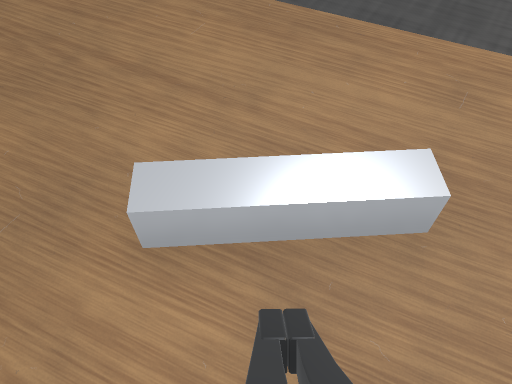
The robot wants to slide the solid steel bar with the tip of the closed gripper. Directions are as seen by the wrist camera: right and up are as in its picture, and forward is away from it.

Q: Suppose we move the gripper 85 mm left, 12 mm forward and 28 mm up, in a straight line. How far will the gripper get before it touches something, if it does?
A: All the way

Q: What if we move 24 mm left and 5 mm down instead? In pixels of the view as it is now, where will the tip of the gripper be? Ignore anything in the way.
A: (213, 337)
